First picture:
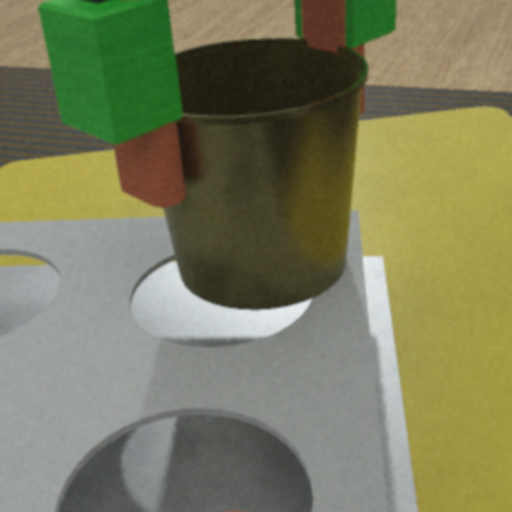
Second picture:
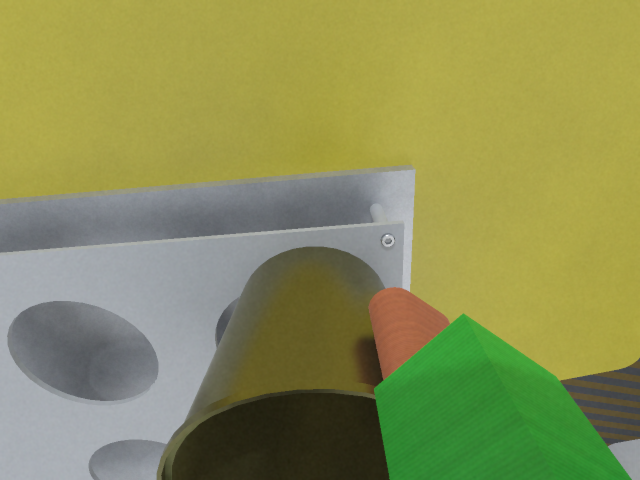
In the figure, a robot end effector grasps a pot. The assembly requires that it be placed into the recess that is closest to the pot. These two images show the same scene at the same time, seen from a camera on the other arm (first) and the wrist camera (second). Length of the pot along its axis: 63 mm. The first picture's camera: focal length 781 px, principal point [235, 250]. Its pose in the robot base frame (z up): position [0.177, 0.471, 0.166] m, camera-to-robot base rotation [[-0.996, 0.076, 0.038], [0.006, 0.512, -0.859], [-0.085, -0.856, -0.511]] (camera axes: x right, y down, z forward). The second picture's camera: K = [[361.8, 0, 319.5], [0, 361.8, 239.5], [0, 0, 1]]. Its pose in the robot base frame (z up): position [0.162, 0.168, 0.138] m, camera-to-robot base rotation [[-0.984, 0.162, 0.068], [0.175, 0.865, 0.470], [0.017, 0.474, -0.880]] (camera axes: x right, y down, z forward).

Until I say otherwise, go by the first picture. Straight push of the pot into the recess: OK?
Not yet. Shift the pot 14 mm left and 14 mm closer to the camera. Then push it straight in.

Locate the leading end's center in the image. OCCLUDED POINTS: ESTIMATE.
[262, 261]

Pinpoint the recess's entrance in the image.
[221, 289]

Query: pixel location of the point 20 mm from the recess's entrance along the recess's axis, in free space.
[215, 233]

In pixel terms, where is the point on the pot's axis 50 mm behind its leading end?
[250, 116]

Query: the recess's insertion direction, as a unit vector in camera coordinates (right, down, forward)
[0.08, 0.86, 0.51]

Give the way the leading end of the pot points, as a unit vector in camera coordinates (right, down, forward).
[0.08, 0.86, 0.51]

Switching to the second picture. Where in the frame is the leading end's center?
[314, 309]

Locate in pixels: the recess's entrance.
[288, 343]

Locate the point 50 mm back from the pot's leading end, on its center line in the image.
[315, 437]

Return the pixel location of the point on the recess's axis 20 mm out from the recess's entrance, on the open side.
[284, 385]

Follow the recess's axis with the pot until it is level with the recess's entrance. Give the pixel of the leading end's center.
[314, 309]

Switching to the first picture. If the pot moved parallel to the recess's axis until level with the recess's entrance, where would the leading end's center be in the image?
[262, 261]

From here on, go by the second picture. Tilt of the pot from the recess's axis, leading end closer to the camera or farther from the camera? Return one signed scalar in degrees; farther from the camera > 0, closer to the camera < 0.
0
